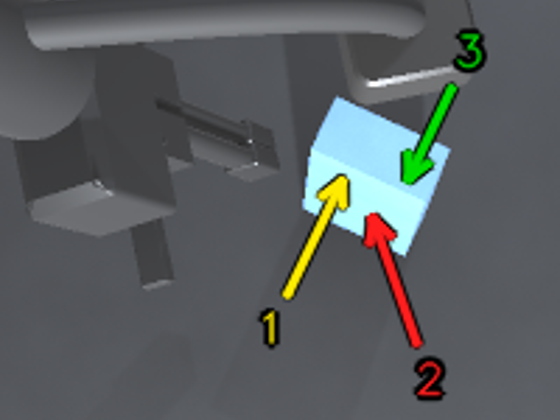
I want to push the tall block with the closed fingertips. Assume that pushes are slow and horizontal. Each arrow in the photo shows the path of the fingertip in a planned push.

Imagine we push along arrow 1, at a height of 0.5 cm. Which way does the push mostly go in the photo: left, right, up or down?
up

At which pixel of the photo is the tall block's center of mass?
[372, 180]

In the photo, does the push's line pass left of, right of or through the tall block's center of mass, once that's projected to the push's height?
Left of it

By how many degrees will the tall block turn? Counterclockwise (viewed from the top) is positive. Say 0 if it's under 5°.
-47
